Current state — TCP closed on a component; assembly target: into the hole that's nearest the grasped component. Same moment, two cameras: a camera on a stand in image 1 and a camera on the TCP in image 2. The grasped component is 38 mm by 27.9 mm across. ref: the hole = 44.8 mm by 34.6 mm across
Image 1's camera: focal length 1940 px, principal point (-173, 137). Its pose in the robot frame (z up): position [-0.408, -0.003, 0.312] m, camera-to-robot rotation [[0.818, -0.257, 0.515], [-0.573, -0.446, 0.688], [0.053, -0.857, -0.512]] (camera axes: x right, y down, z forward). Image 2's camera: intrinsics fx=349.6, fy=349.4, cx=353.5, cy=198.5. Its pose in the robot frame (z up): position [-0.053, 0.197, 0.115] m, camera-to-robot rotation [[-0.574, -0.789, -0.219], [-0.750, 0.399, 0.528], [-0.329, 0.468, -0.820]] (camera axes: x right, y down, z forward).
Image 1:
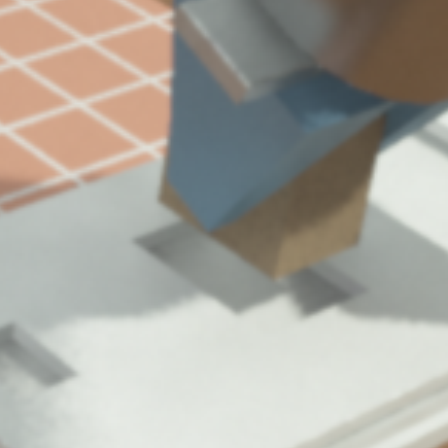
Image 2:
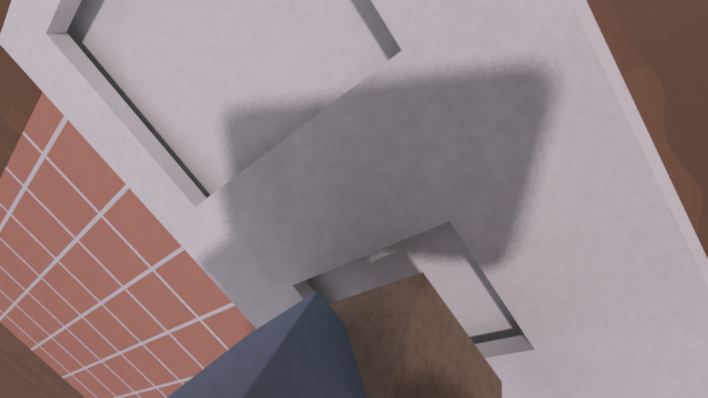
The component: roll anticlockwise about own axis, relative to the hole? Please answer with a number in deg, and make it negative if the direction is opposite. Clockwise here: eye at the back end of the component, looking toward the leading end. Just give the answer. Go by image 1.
0

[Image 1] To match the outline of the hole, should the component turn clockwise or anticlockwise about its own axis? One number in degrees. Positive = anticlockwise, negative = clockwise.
0

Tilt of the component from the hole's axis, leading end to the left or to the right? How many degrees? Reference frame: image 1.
0°

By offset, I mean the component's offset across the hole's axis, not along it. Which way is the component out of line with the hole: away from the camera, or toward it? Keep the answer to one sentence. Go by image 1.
It is out of line away from the camera.

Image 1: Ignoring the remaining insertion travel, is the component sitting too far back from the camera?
Yes.

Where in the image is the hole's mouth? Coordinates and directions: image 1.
(248, 264)

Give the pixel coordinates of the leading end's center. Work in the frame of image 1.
(256, 223)

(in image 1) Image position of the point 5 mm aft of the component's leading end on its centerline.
(259, 205)

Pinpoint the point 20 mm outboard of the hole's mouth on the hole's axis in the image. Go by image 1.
(262, 193)

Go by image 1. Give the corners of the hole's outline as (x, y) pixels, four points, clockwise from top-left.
(130, 239), (233, 200), (370, 290), (266, 336)

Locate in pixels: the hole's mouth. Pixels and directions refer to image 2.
(401, 314)

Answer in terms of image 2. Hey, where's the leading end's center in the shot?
(380, 347)

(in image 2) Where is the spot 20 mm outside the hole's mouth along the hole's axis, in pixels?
(378, 394)

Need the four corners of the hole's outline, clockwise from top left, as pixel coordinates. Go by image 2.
(292, 285), (449, 221), (534, 349), (369, 377)

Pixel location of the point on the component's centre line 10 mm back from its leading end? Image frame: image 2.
(366, 391)

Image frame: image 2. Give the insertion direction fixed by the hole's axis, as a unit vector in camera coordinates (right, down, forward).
[0.33, -0.47, 0.82]

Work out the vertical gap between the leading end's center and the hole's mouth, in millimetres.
10

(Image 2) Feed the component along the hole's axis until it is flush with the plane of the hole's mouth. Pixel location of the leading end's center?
(392, 310)

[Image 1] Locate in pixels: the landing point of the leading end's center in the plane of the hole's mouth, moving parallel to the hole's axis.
(249, 259)
